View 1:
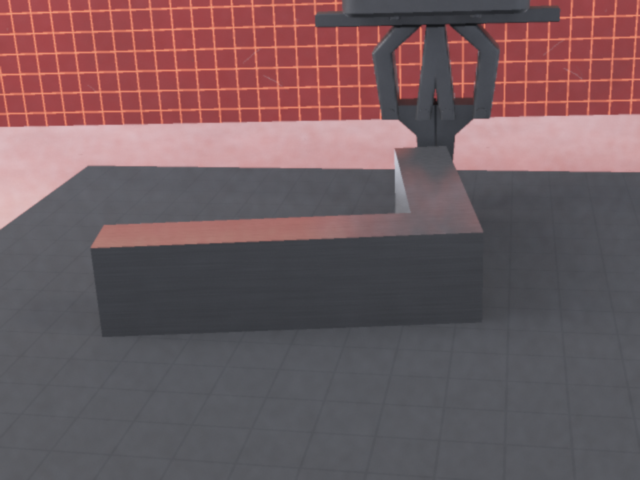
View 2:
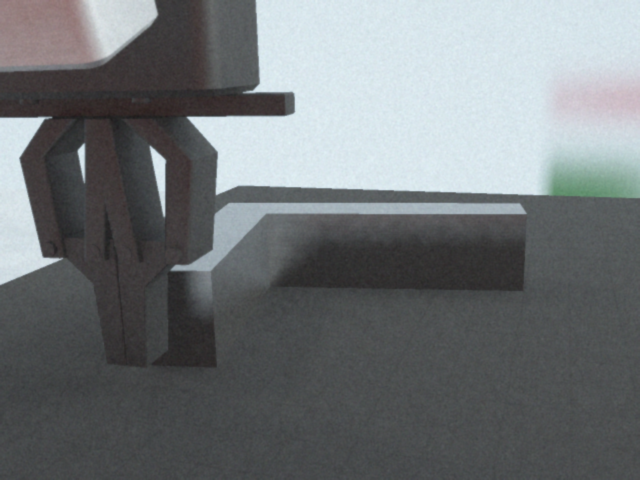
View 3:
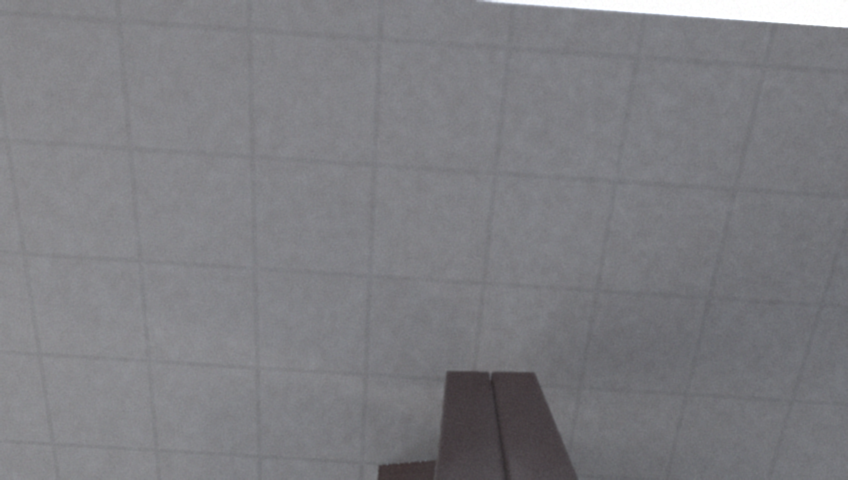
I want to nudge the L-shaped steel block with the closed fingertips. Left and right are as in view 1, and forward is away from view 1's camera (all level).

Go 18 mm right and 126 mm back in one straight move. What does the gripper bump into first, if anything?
The L-shaped steel block
